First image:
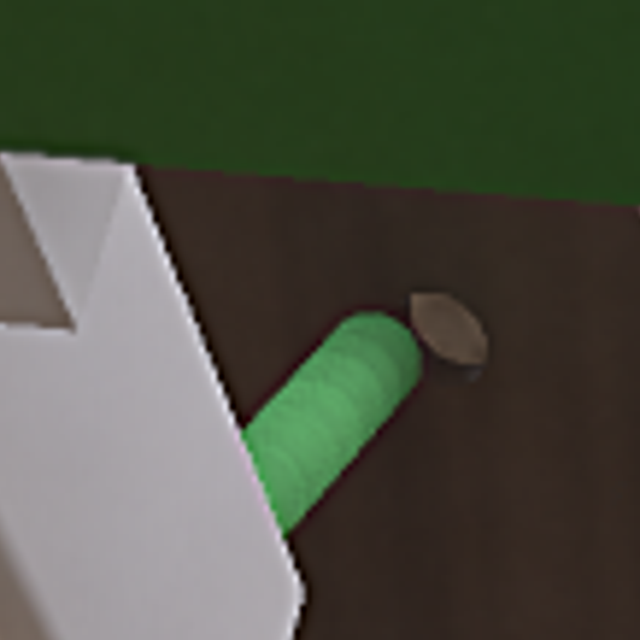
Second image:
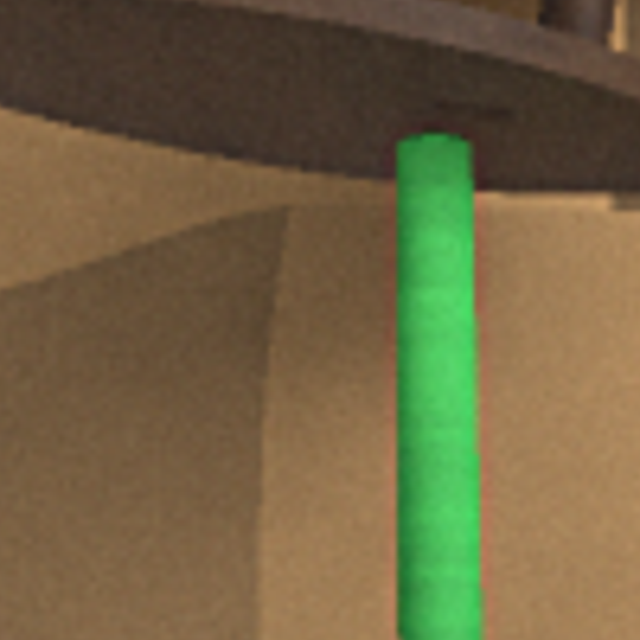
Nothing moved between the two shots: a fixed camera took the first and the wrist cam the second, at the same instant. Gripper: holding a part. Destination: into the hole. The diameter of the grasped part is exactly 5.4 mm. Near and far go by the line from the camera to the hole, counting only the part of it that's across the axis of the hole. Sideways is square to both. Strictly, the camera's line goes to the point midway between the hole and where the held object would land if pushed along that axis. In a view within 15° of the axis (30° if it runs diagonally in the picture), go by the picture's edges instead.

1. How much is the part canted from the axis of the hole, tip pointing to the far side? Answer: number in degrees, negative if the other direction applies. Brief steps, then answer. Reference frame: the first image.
If it were straight, the part would be seen about 41° from end-on
It's seen about 27° from end-on
Its rear end leans 41 - 27 = 14° to the near side, so its tip points to the far side
Answer: 14

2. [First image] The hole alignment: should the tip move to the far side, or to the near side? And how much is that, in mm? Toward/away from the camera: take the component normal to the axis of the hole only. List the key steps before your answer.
The first image: tip at (376, 356), hole at (438, 339)
The second image: tip at (433, 142), hole at (474, 110)
Let g be the gap along the axis, d the offset away from the first image's camera, and s the offset to the right in the first image
s ≈ -2.0 mm
In the first image it looks 3.0 mm out along the axis: 0.64 g + 0.76 d = 3.0
In the second image it looks 2.7 mm out along the axis: 0.98 g + 0.14 d + 0.11 s = 2.7
Solving: g = 2.7 mm, d = 1.6 mm
Answer: Near side, 1.6 mm

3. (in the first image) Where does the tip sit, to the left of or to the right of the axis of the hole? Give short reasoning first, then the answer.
Tip at (376, 356), hole at (438, 339)
Gap along the axis ≈ 2.7 mm
Pushed straight in, it lands at (397, 333)
Its miss has a component of 35.3 px left
Scale that way ≈ 17.92 px/mm
Offset = 35.3 / 17.92 = 2.0 mm
Answer: Left

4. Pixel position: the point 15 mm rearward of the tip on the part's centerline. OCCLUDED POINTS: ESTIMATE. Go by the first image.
(291, 451)

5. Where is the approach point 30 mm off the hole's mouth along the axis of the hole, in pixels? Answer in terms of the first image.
(188, 622)

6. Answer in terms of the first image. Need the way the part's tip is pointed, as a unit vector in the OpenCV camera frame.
[0.34, -0.42, 0.84]

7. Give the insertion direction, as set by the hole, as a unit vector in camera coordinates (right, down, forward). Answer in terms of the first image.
[0.47, -0.55, 0.69]

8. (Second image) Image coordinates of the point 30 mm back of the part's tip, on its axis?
(439, 582)

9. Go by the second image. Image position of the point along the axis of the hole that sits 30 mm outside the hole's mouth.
(412, 542)

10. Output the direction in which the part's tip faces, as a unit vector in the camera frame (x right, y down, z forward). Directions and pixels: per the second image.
[-0.01, -0.92, 0.40]

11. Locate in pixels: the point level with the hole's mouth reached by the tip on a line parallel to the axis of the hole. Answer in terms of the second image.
(438, 105)

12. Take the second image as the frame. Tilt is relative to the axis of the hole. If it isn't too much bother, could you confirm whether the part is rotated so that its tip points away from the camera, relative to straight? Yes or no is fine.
Yes
